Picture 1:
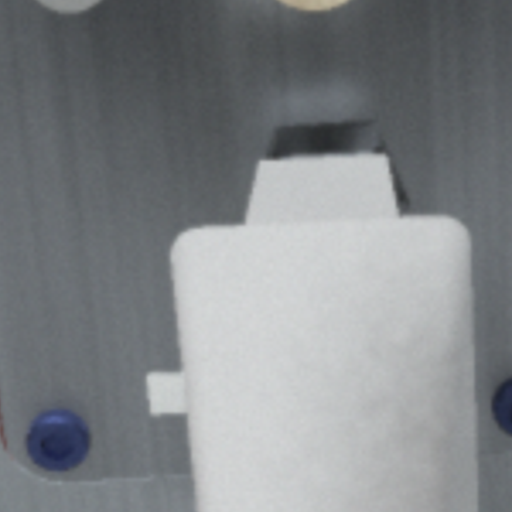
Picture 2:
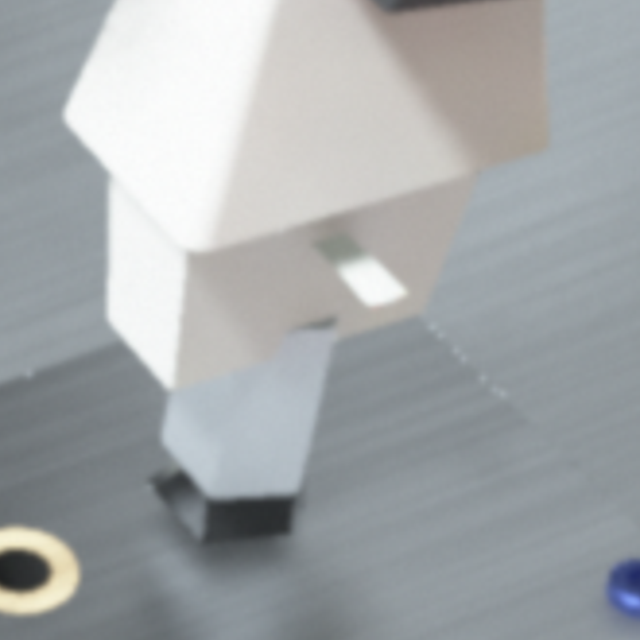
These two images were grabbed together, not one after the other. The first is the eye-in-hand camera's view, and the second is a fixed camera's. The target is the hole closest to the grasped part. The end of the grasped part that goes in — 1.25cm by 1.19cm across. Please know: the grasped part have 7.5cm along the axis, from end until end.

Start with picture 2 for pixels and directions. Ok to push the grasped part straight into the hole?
No. Swing the grasped part's back end 4 degrees left, pivoting on its tip. Then guide it straight in.
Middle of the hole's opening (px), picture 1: (329, 187)
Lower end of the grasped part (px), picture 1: (330, 207)
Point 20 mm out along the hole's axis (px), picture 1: (340, 287)
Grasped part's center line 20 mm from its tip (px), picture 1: (332, 326)
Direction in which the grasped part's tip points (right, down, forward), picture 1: [0.01, -0.42, 0.91]
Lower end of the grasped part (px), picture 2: (237, 455)
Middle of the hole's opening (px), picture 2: (232, 490)
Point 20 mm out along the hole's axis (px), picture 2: (251, 314)
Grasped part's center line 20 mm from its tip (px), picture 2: (274, 278)
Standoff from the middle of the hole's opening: 4 mm
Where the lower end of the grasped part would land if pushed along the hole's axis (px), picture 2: (233, 491)
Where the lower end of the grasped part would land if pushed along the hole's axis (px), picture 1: (328, 188)
